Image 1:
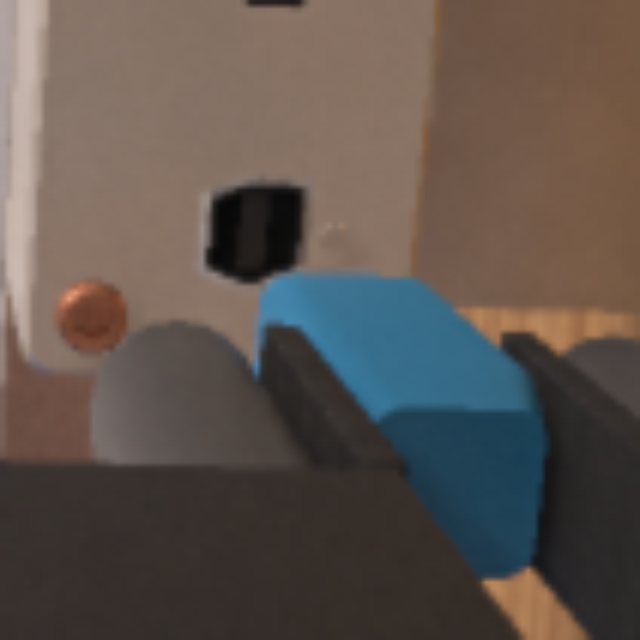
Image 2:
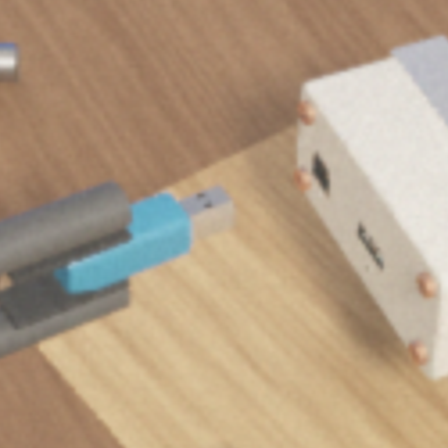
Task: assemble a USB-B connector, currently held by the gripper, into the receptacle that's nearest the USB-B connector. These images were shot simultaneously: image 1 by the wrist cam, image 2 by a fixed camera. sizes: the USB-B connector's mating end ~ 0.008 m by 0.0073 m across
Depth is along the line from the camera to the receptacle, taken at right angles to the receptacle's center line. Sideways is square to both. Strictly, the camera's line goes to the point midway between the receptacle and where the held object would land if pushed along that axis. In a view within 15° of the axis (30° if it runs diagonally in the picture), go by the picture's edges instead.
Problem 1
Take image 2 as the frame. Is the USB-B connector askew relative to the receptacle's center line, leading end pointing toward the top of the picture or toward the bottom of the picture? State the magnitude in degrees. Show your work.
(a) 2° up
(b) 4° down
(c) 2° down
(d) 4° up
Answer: Leading end at (226, 203)
20 mm back along its center line: (147, 234)
If it were straight, that would be at (143, 229)
The difference has a component of 6.0 px toward the bottom of the picture
At about 4.58 px/mm, that's 6.0 / 4.58 = 1.3 mm
Its tail end leans asin(1.3 / 20) = 4° that way, so its leading end points toward the top of the picture
Answer: d
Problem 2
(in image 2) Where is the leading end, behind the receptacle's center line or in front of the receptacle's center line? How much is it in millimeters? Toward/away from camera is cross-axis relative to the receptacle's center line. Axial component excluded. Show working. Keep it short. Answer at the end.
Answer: Image 2: leading end at (226, 203), receptacle at (321, 173)
Image 1: leading end at (310, 320), receptacle at (254, 234)
Let g be the gap along the axis, d the offset away from image 2's camera, and s the offset downward in image 2
s ≈ 0.4 mm
In image 2 it looks 22.0 mm out along the axis: 0.94 g + 0.34 d = 22.0
In image 1 it looks 7.1 mm out along the axis: 0.33 g + 0.92 d - 0.23 s = 7.1
Solving: g = 23.6 mm, d = -0.7 mm
Answer: In front, 0.7 mm
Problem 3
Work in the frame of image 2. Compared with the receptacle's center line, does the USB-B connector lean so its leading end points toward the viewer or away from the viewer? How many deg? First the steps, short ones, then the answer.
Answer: If it were straight, the USB-B connector would be seen about 72° from end-on
It's seen about 68° from end-on
Its tail end leans 72 - 68 = 4° toward the viewer, so its leading end points away from the viewer
Answer: Away, 4°
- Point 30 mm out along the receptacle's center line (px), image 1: (329, 360)
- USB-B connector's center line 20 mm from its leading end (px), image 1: (369, 392)
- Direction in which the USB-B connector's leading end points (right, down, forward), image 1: [-0.07, -0.21, 0.98]
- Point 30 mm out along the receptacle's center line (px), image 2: (198, 210)
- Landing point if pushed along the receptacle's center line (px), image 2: (322, 174)
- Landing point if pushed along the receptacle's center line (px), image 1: (253, 225)
